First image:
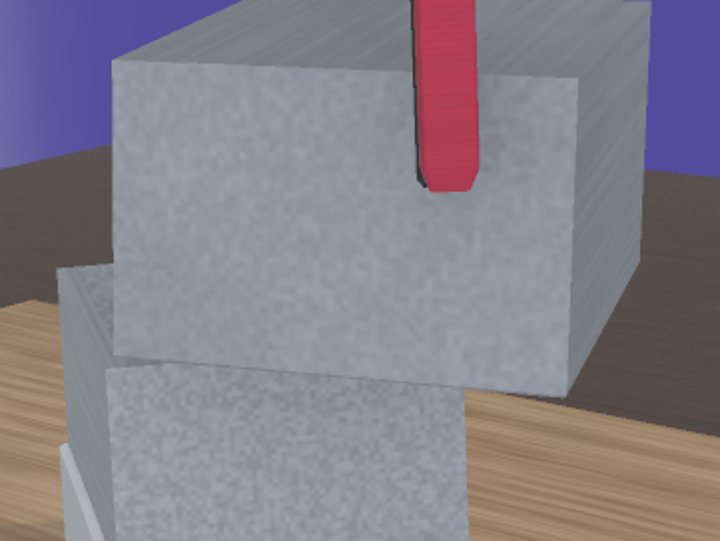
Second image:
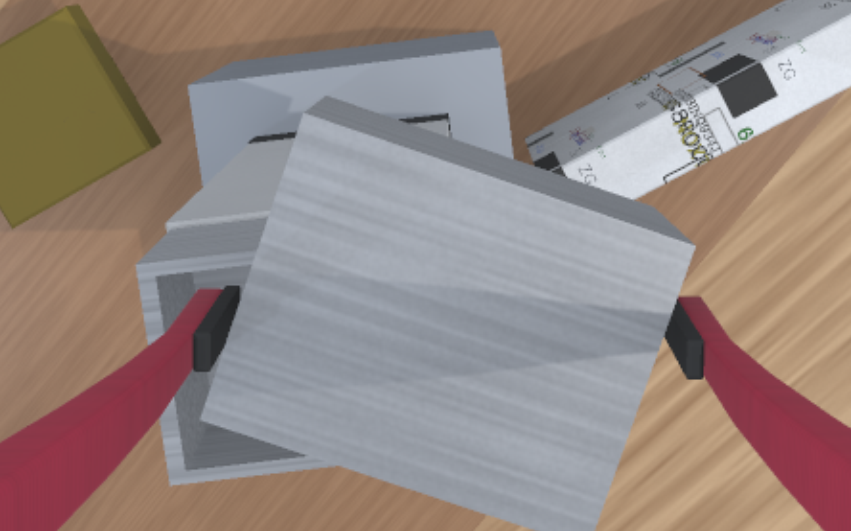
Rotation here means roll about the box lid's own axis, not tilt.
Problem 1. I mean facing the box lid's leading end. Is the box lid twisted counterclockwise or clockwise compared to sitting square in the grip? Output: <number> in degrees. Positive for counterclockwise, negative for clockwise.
18
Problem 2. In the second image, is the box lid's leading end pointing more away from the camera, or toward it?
Away
